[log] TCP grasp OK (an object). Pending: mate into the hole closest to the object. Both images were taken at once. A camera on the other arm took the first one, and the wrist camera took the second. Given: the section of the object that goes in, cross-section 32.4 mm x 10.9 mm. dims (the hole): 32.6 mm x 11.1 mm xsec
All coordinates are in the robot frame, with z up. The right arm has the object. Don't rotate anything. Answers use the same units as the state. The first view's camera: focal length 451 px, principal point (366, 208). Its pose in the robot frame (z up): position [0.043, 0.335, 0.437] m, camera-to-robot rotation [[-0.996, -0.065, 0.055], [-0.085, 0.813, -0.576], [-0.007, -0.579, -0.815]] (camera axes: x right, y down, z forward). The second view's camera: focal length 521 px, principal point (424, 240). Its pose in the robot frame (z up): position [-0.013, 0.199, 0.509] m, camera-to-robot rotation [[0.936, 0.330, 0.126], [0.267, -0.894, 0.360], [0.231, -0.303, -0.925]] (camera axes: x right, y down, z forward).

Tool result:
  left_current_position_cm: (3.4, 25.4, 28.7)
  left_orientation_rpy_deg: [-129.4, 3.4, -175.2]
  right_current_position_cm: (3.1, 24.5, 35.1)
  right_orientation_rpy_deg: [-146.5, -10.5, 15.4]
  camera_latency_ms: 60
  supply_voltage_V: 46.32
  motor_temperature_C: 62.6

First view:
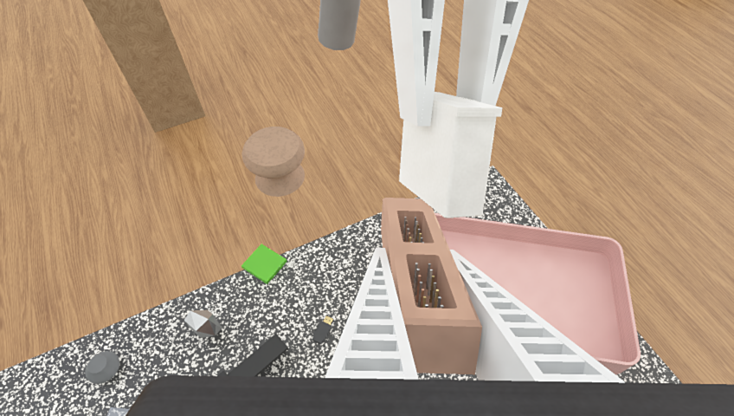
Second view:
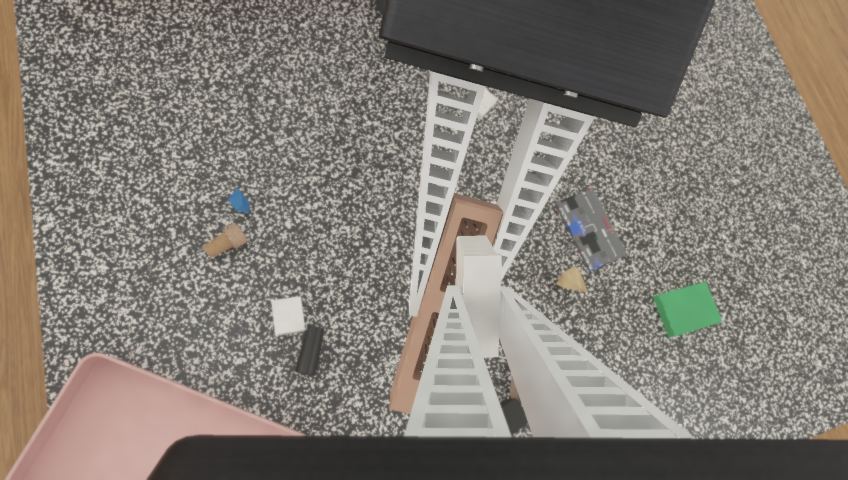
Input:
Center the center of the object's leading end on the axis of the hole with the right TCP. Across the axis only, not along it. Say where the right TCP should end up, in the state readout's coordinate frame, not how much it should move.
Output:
(3.1, 24.5, 35.1)

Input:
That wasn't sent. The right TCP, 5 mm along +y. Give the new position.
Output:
(3.1, 25.0, 35.1)
